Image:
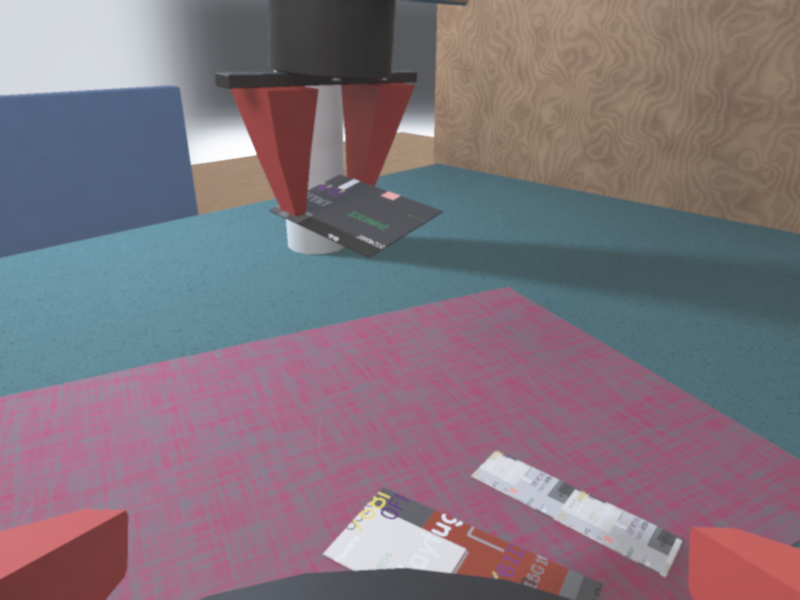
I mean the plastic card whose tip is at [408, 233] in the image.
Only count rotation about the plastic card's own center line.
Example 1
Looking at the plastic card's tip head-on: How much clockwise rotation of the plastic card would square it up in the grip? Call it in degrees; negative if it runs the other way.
16
